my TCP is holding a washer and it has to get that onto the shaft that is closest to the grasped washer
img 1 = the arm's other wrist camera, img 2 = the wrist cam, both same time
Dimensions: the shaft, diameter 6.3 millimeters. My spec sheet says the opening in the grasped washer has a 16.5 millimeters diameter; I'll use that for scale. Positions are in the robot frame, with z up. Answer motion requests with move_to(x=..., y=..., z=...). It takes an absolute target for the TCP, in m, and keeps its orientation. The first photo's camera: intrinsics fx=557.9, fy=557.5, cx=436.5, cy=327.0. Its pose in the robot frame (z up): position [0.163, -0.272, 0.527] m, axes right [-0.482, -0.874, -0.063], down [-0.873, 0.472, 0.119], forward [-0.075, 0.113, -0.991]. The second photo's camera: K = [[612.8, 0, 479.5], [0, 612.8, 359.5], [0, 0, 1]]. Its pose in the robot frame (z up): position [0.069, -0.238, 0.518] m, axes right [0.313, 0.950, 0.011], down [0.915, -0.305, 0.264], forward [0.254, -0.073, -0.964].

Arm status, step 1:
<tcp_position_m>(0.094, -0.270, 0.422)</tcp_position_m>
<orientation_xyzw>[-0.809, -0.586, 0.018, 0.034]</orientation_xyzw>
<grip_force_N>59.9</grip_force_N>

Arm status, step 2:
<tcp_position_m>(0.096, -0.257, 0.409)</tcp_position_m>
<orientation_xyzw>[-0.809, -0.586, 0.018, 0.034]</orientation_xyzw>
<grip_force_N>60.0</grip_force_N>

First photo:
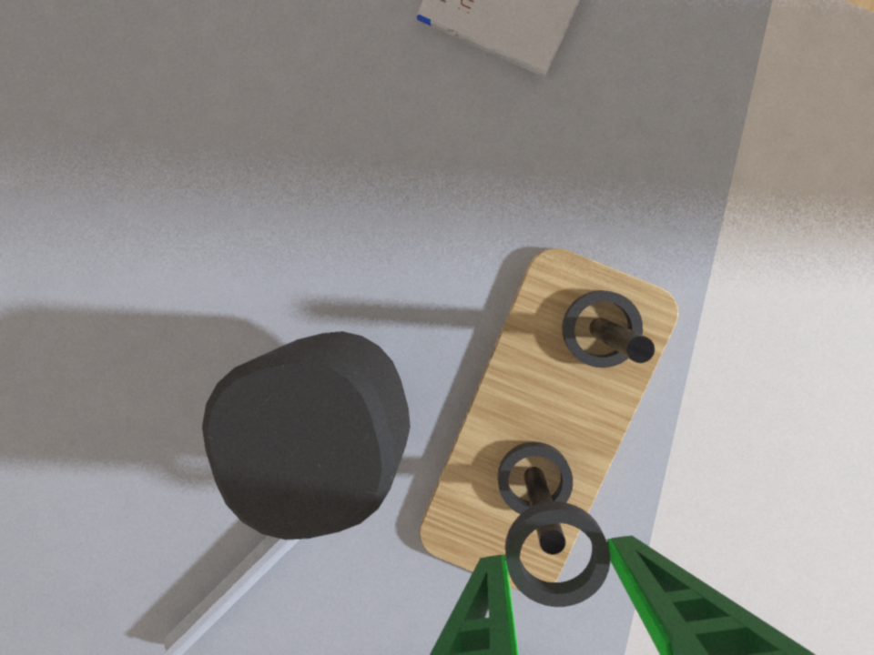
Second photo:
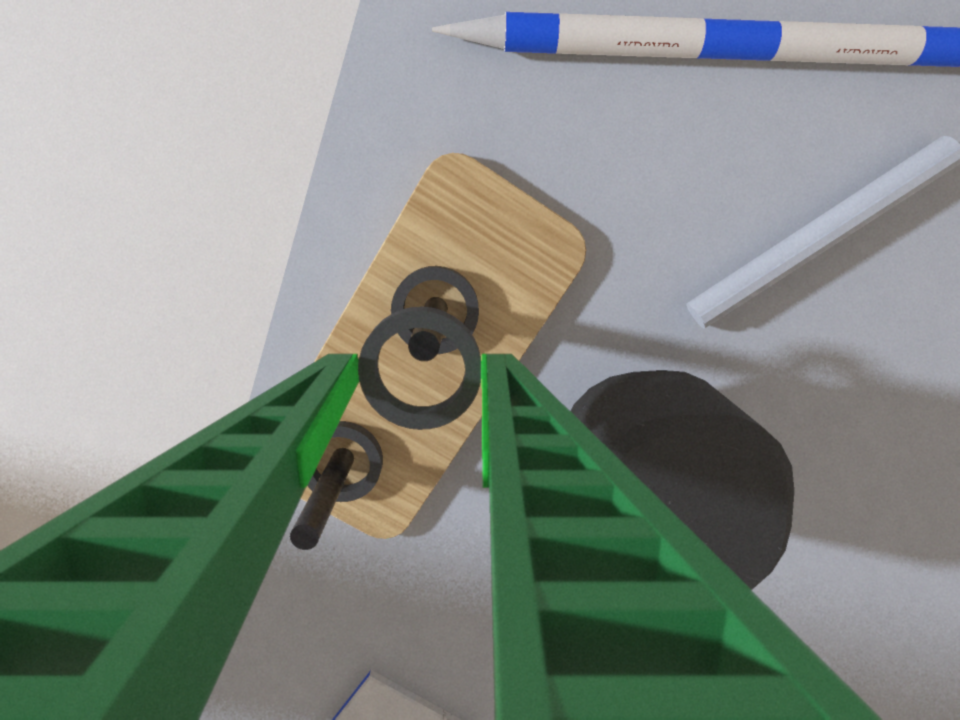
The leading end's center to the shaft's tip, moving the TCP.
move_to(x=0.094, y=-0.256, z=0.403)
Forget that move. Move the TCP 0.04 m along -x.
move_to(x=0.056, y=-0.257, z=0.409)
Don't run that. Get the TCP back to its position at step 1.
move_to(x=0.094, y=-0.270, z=0.422)
